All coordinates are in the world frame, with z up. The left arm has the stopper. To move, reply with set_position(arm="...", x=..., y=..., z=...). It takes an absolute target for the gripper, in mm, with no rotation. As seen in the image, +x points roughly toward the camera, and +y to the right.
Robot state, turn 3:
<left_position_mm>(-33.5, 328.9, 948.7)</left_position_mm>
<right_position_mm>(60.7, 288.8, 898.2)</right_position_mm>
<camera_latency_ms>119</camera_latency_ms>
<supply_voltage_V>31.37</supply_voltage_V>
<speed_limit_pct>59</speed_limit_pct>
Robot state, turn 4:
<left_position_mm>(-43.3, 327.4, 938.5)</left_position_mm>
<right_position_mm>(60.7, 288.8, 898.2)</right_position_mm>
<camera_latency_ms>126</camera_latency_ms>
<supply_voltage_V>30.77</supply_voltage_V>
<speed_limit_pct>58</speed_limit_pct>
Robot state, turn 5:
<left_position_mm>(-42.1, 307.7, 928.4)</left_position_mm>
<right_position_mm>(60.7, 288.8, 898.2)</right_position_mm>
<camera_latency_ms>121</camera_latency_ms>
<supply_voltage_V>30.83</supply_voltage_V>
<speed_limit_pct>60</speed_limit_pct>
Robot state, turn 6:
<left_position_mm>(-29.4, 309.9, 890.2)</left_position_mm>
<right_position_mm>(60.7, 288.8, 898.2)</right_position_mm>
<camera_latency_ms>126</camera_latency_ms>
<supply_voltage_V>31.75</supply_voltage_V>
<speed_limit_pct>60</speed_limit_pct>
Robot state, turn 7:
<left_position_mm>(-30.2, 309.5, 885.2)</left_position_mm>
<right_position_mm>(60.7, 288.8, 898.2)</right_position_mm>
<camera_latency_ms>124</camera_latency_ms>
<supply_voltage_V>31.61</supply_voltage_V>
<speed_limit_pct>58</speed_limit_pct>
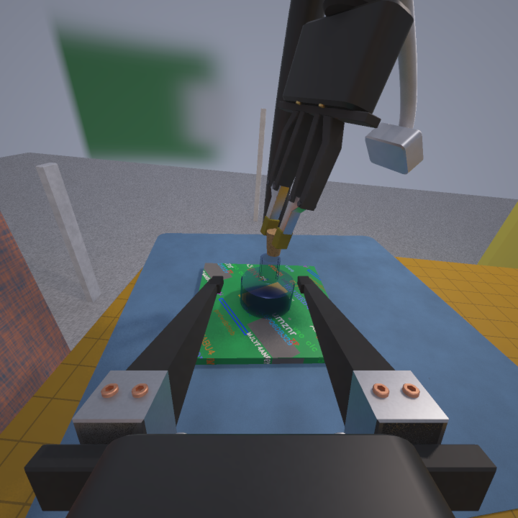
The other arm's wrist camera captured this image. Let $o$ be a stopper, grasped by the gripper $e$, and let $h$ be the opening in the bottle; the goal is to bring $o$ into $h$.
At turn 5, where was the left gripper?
(-42.1, 307.7, 928.4)

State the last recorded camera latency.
124 ms

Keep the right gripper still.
set_position(arm="right", x=60.7, y=288.8, z=898.2)
